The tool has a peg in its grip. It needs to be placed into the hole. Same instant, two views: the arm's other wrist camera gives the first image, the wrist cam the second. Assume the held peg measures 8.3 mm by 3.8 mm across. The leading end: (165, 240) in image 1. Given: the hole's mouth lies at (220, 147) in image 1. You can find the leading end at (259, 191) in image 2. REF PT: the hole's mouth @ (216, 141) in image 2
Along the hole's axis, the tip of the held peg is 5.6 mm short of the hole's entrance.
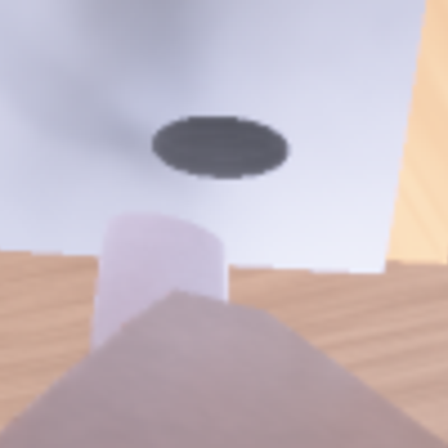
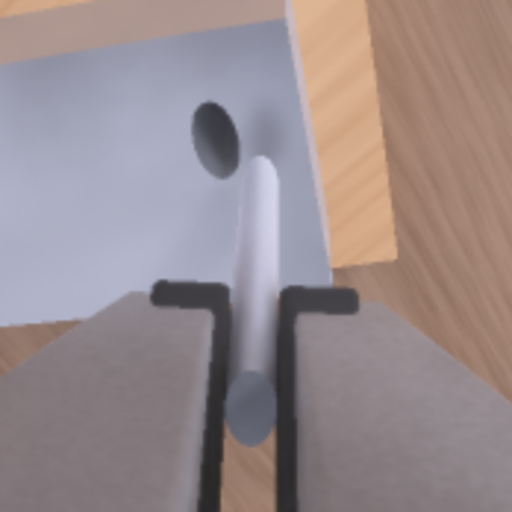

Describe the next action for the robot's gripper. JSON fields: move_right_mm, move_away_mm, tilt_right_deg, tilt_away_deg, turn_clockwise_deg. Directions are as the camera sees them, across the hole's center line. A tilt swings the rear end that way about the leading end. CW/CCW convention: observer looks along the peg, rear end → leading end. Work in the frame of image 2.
{"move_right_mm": -4.8, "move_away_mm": -2.1, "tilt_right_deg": 0, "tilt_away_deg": 0, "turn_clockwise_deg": -12}
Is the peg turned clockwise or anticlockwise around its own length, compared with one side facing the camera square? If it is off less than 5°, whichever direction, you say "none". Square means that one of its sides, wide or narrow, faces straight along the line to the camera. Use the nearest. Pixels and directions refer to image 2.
none
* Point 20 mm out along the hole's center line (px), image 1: (222, 320)
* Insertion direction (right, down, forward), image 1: [-0.01, -0.48, 0.88]
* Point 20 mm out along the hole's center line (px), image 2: (201, 257)
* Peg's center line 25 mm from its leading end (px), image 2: (252, 365)
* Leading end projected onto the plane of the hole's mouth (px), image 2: (260, 162)
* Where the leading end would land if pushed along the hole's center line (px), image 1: (168, 196)
